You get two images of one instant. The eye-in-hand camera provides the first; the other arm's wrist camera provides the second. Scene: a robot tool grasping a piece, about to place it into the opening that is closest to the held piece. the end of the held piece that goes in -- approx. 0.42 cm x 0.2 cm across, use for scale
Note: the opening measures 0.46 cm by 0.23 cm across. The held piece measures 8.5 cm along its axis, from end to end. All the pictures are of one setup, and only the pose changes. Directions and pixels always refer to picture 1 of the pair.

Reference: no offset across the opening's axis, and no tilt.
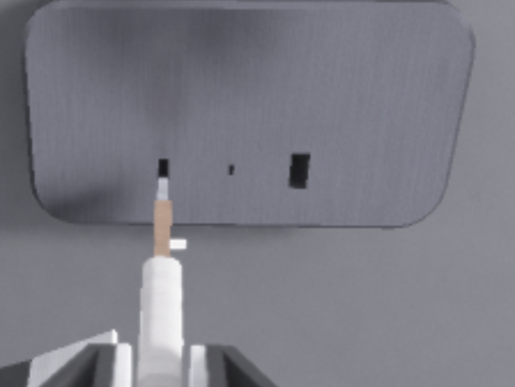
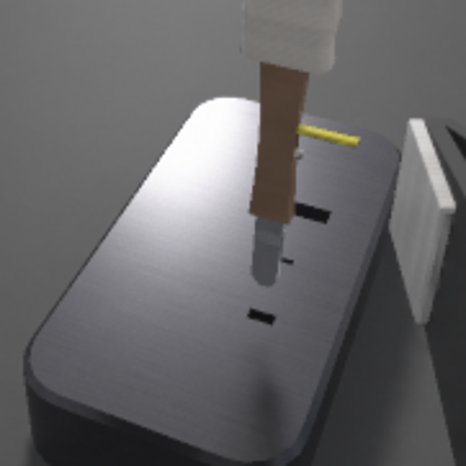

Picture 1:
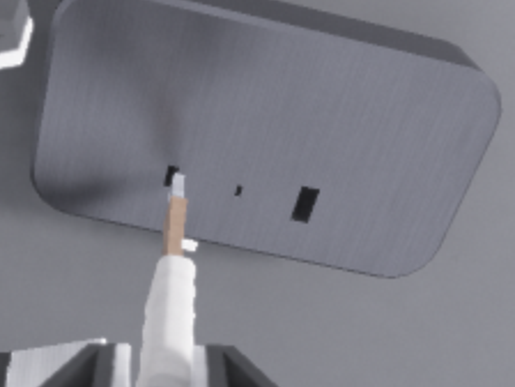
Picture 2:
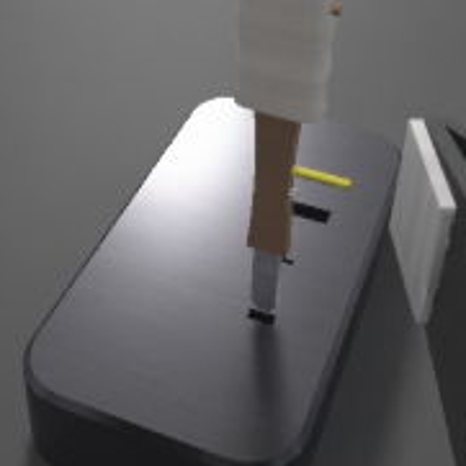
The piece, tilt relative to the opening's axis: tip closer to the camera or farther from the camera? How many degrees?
farther, 1°

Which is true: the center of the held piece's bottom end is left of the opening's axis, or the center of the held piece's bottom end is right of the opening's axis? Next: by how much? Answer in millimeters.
right, 1.2 mm

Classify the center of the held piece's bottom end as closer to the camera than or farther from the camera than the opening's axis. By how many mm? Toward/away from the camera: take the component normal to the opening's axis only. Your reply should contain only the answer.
farther, 0.3 mm

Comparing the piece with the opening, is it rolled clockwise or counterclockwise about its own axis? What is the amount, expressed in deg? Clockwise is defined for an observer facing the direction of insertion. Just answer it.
clockwise, 1°

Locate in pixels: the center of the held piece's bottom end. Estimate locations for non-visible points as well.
[177, 179]

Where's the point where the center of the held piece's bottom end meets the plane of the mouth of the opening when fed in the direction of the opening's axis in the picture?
[177, 177]

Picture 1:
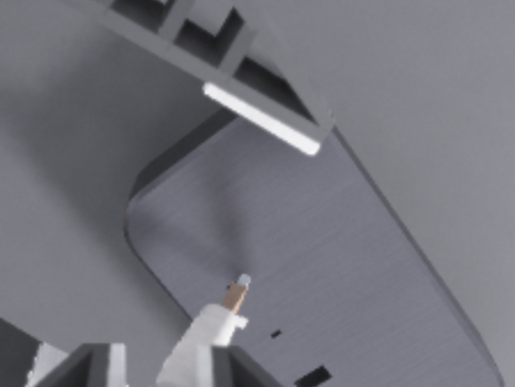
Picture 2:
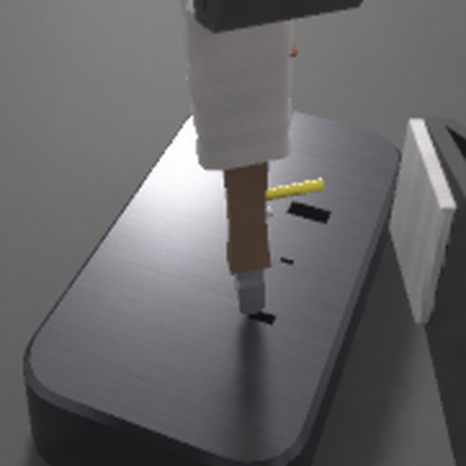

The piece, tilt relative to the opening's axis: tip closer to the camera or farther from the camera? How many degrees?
farther, 12°

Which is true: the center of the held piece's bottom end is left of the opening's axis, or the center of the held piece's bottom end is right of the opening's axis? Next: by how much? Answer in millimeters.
right, 1.4 mm

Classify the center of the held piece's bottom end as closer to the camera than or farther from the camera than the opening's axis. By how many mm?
closer, 1.0 mm

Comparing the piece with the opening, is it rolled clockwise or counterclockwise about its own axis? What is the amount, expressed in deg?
counterclockwise, 32°

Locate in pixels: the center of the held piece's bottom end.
[244, 281]

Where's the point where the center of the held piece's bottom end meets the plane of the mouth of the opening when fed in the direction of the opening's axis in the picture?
[244, 281]
